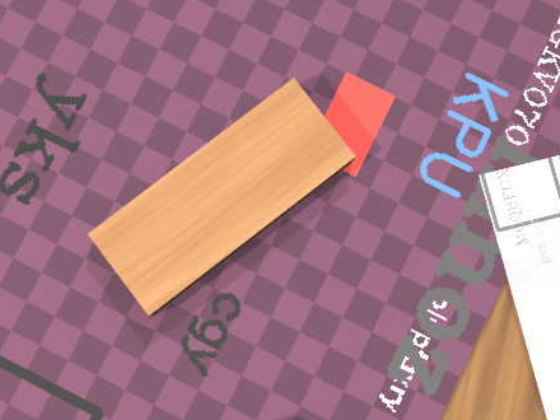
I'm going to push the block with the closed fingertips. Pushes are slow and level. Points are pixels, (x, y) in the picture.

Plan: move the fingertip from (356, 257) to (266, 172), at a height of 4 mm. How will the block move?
It slides, and turns counterclockwise by about 25° (seen from above).
